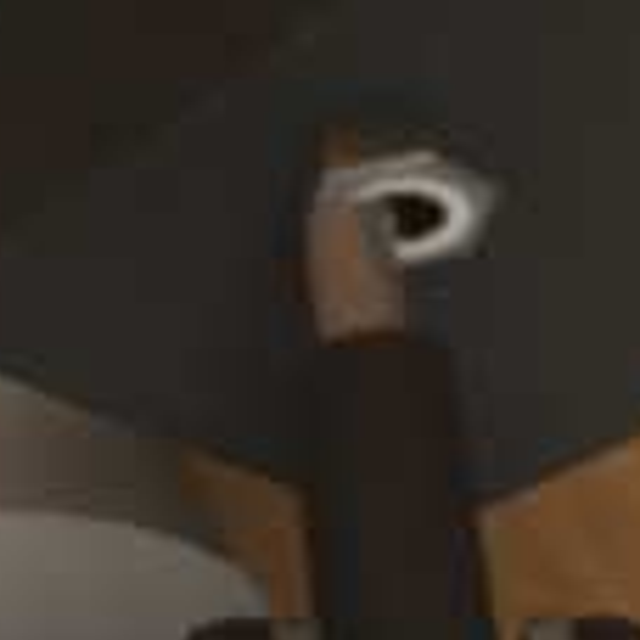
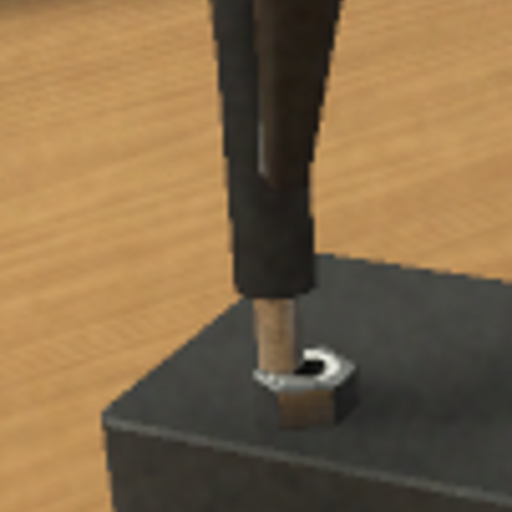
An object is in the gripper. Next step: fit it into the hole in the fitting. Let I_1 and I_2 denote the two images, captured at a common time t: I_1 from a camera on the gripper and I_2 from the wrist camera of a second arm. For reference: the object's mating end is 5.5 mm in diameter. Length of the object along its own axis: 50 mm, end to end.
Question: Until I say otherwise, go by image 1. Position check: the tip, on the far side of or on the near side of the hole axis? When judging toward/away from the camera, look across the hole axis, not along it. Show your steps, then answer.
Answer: Image 1: tip at (346,213), hole at (401,217)
Image 2: tip at (282,370), hole at (304,368)
Let g be the gap along the axis, d the offset away from image 1's camera, and s the offset to the right in image 1
s ≈ -3.4 mm
In image 1 it looks -0.5 mm out along the axis: 0.83 g + 0.56 d + 0.01 s = -0.5
In image 2 it looks -2.7 mm across the axis (right is positive): 0.96 d - 0.28 s = -2.7
Solving: g = 2.0 mm, d = -3.8 mm
=> Near side
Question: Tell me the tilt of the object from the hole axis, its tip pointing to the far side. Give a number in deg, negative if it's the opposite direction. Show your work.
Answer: Tip at (346,213)
20 mm back along its center line: (388,511)
If it were straight, that would be at (361,508)
The difference has a component of 5.0 px to the far side
At about 7.81 px/mm, that's 5.0 / 7.81 = 0.6 mm
Its back end leans asin(0.6 / 20) = 2° that way, so its tip points to the near side
=> -2
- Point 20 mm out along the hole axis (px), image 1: (420,503)
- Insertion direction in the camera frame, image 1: [-0.01, -0.87, 0.49]
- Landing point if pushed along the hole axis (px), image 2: (283,385)
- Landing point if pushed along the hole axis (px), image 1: (345,186)
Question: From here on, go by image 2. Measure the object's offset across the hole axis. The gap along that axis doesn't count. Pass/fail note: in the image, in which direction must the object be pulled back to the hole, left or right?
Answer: Right
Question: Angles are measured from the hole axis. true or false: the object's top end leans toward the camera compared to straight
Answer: false
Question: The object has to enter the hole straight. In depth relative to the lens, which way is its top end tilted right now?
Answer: Away from the lens
